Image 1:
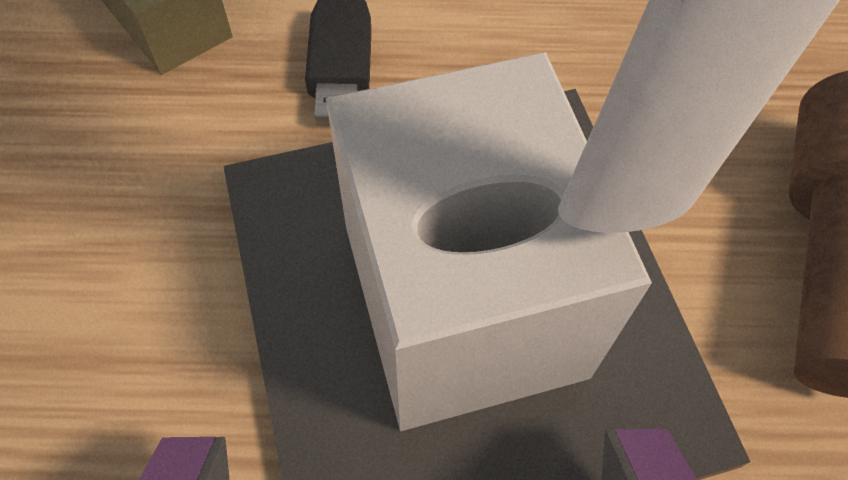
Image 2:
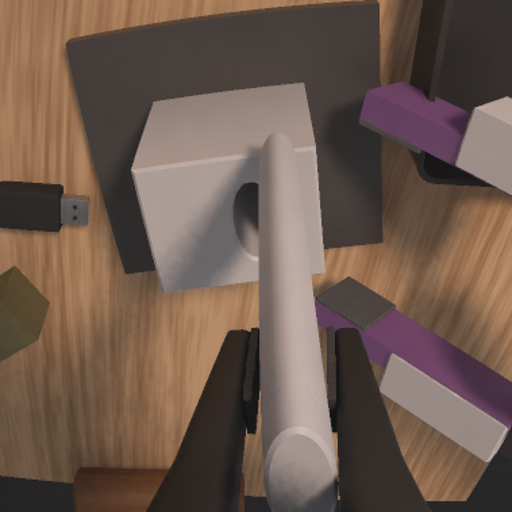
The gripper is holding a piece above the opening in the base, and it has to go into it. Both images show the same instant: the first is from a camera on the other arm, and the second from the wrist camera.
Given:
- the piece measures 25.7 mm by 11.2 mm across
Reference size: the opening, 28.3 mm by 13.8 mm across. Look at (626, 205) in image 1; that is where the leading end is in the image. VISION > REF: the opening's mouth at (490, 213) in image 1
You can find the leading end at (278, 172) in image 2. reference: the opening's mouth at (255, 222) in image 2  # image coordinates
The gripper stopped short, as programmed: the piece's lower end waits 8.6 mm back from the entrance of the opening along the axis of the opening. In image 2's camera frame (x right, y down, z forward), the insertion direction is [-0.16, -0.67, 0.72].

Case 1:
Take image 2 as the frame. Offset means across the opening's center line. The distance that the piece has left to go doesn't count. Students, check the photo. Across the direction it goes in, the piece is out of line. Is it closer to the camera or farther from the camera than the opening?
Closer

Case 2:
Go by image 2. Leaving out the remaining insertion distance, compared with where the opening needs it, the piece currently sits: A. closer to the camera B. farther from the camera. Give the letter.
A

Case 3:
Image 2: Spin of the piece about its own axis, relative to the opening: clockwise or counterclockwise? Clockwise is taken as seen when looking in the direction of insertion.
Clockwise

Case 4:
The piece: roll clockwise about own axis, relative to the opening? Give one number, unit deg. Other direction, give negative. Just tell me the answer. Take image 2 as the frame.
3

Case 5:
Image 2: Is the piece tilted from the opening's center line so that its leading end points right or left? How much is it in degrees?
Right, 1°

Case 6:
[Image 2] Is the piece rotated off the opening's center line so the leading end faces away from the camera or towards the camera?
Away

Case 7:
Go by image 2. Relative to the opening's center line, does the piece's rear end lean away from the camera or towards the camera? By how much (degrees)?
Towards, 4°
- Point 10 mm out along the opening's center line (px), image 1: (495, 184)
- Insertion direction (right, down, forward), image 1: [-0.02, 0.47, 0.88]
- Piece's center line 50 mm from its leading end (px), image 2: (283, 262)
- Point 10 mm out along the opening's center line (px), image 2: (255, 240)
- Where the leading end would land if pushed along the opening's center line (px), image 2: (277, 159)
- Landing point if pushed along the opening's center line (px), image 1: (615, 229)

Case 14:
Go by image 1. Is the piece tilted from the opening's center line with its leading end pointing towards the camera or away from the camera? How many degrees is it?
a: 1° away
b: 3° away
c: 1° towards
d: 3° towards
d

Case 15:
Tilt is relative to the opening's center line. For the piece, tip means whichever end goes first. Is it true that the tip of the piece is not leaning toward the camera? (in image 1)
No
